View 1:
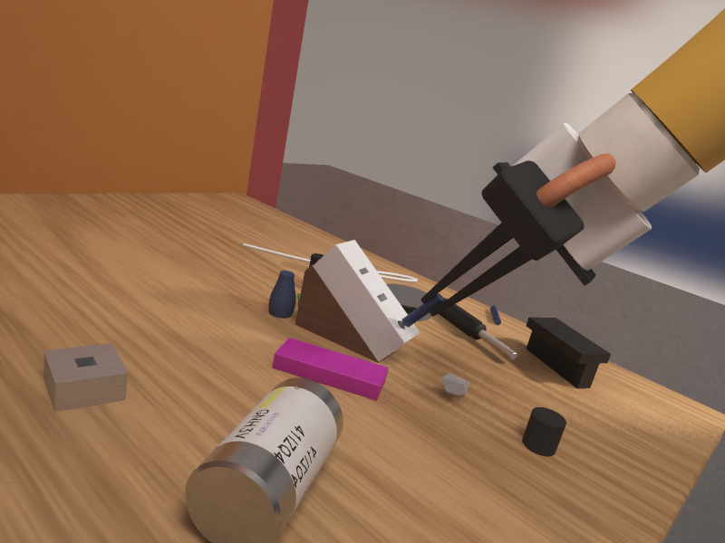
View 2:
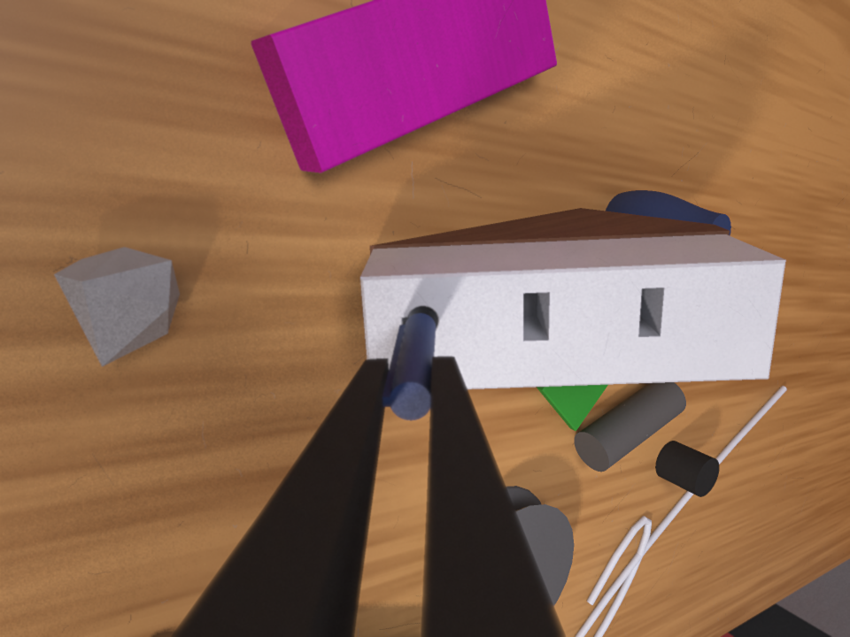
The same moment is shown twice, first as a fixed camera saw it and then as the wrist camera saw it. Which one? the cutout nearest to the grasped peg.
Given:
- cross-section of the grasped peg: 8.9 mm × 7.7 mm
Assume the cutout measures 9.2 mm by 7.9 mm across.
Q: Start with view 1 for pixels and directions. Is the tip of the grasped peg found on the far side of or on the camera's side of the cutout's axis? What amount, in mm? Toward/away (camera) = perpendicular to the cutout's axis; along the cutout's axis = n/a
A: 0 mm
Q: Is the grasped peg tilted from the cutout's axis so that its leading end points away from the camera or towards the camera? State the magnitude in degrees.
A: Away, 1°
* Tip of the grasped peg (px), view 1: [405, 322]
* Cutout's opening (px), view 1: [401, 324]
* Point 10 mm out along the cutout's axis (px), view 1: [409, 318]
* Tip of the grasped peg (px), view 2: [420, 328]
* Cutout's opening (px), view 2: [422, 321]
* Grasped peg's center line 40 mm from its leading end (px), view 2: [410, 398]
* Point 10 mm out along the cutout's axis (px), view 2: [421, 335]
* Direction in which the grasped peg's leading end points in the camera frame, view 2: [0.04, -0.31, 0.95]
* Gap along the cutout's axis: 4 mm
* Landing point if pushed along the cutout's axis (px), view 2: [420, 322]
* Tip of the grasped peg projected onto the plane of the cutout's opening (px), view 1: [401, 324]
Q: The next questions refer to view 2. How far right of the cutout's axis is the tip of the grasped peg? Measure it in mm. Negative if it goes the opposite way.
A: 0
